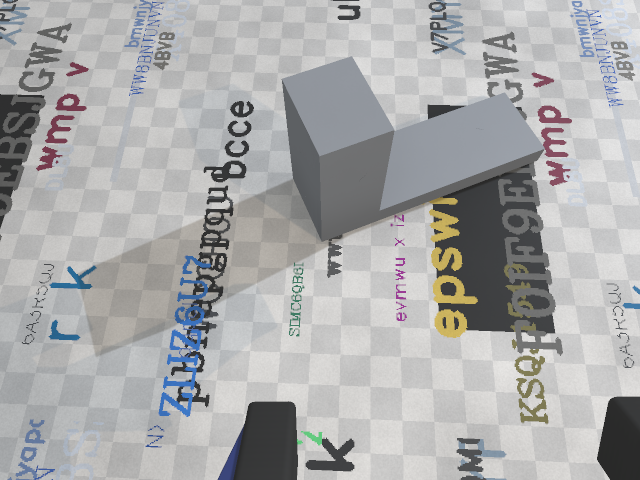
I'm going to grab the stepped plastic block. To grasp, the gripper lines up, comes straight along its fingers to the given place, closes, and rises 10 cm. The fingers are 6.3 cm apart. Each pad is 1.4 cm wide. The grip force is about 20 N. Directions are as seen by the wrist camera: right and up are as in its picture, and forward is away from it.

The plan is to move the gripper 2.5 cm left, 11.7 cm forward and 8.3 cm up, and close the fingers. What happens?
It's held firmly, and lifts cleanly.
